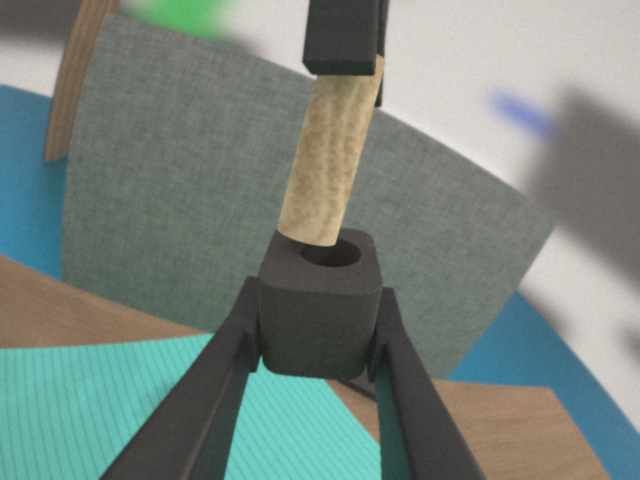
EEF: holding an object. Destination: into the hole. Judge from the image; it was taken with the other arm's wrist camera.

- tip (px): x=306, y=234
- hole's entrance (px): x=330, y=251
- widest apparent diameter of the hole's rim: 63 px
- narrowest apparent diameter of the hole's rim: 29 px
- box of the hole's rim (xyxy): [298, 237, 361, 267]
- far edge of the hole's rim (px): x=330, y=237
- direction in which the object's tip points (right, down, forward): [-0.26, 0.93, 0.26]
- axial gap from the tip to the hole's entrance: 0.0049 m
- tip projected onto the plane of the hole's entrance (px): x=305, y=247
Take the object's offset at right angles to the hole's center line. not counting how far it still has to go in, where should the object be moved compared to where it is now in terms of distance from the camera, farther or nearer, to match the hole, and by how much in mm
nearer, 1.3 mm
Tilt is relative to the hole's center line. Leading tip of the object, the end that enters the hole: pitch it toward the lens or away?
Away
